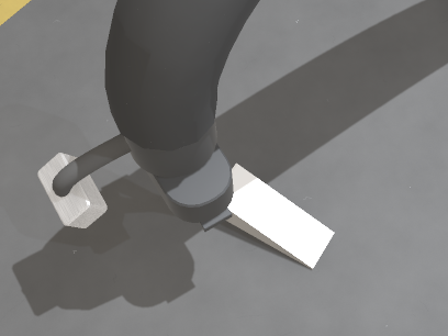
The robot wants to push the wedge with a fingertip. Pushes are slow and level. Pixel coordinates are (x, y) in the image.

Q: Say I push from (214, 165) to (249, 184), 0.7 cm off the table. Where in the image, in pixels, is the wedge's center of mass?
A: (260, 211)

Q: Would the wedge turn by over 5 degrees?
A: Yes
